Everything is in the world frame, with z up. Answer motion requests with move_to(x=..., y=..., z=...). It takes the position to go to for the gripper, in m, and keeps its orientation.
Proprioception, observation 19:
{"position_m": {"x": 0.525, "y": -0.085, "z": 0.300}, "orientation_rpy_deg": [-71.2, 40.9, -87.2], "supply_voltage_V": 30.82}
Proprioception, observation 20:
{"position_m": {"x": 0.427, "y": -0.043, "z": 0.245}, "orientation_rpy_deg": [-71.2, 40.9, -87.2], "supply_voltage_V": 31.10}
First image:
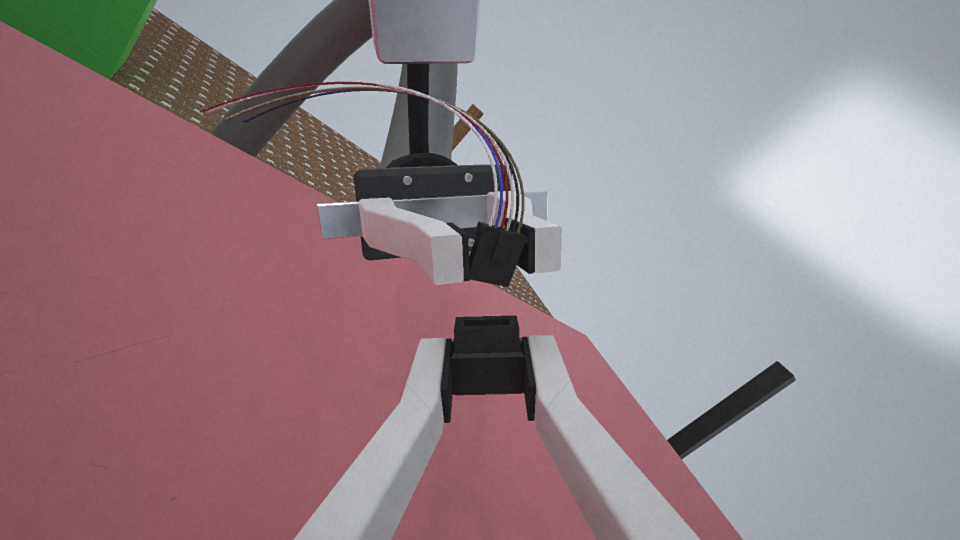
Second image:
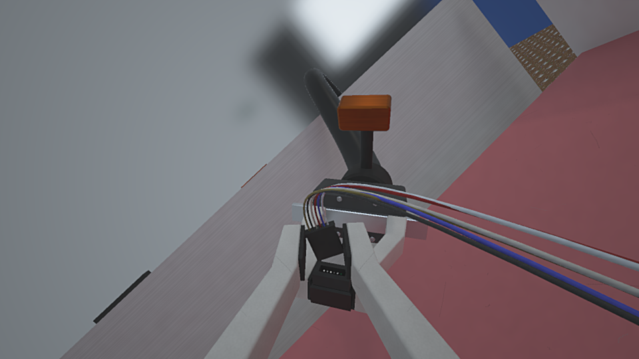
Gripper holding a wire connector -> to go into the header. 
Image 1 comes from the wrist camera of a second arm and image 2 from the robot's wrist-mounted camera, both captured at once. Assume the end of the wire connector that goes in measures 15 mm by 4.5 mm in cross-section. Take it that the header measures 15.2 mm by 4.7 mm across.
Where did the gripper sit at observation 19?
{"x": 0.525, "y": -0.085, "z": 0.300}
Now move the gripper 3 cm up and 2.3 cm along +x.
move_to(x=0.450, y=-0.043, z=0.275)
